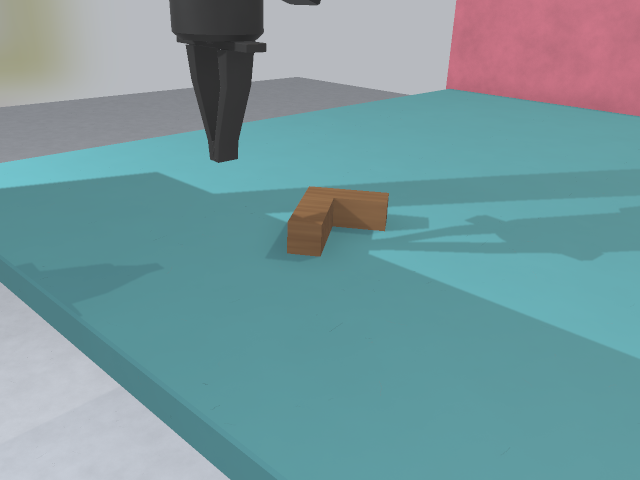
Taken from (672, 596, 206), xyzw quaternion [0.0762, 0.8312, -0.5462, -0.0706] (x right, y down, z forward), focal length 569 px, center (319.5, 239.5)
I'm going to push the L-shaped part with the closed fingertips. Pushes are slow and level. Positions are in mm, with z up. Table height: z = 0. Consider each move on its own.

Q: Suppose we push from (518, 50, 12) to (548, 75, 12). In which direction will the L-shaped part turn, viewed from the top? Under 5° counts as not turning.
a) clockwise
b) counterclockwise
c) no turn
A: b

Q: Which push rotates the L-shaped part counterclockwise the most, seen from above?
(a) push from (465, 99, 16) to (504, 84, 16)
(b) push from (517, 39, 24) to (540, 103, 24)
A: (a)

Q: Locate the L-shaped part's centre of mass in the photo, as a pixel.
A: (330, 215)
